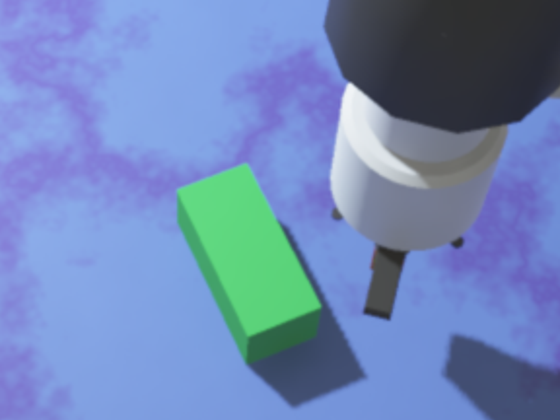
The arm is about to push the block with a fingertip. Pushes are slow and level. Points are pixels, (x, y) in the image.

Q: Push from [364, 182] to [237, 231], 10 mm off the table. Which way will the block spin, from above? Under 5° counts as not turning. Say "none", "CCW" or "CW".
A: CCW
